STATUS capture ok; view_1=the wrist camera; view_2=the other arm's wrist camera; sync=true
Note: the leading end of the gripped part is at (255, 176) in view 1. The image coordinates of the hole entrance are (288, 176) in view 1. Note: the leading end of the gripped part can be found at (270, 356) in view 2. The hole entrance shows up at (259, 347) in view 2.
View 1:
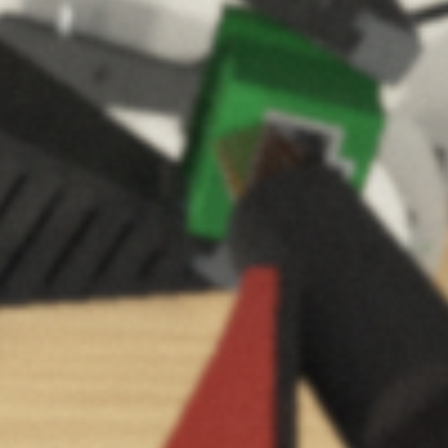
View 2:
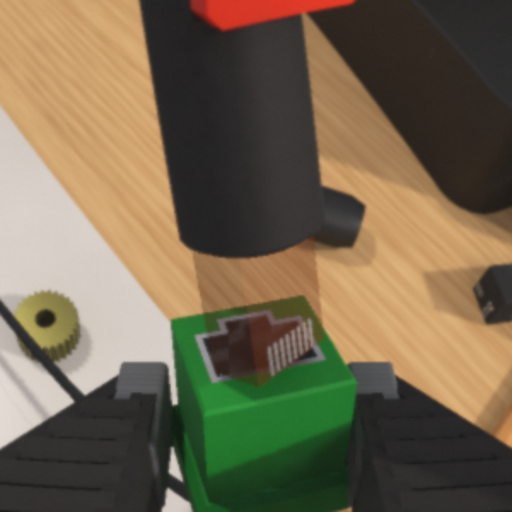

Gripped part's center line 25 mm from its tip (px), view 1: (325, 272)
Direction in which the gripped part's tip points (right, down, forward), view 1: [-0.27, -0.25, 0.93]
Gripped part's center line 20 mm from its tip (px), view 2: (246, 186)
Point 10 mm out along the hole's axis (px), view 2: (260, 278)
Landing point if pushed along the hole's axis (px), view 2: (270, 367)
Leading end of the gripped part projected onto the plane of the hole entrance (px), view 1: (255, 170)

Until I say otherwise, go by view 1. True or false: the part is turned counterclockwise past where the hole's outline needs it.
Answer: True

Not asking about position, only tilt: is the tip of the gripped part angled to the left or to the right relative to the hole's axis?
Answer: Left

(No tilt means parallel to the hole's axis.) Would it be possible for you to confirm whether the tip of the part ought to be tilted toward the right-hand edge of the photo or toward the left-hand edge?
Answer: It ought to be tilted toward the right-hand edge.

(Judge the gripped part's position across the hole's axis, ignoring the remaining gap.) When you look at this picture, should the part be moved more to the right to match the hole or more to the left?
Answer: right

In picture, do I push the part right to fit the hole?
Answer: Yes

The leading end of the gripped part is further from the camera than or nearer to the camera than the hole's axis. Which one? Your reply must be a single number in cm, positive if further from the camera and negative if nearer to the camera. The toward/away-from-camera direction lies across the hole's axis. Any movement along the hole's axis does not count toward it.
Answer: -0.10

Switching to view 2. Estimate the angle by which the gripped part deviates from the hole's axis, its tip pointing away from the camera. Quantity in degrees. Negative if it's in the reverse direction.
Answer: -12
